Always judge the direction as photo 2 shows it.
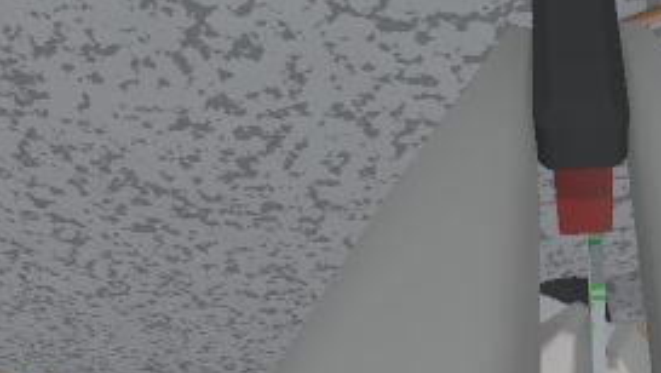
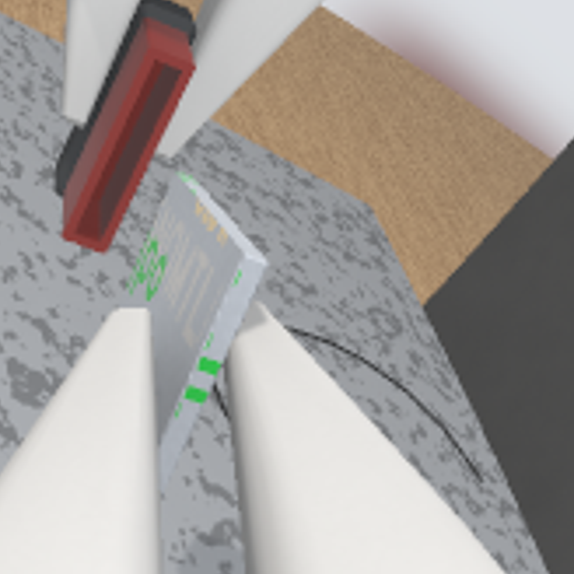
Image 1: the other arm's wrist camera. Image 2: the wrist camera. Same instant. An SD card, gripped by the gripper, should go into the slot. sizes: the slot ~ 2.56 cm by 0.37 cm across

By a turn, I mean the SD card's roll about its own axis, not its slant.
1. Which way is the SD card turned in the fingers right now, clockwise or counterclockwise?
clockwise
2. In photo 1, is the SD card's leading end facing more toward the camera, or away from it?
toward
